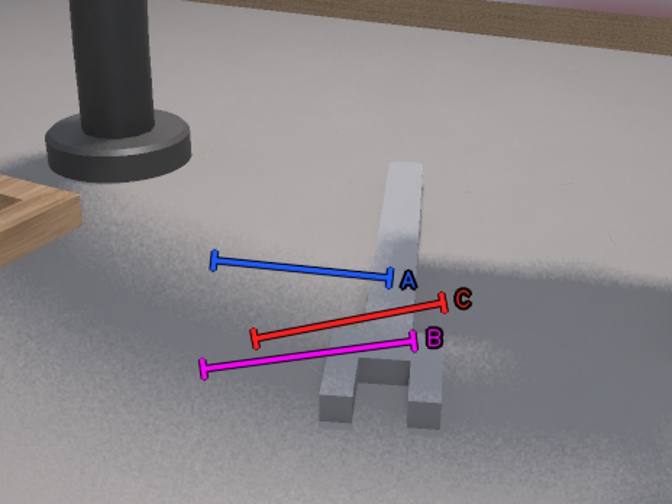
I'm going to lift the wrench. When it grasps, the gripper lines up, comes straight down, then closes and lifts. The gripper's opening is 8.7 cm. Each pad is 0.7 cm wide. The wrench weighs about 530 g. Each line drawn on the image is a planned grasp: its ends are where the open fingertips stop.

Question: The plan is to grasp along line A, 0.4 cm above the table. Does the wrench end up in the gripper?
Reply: No.
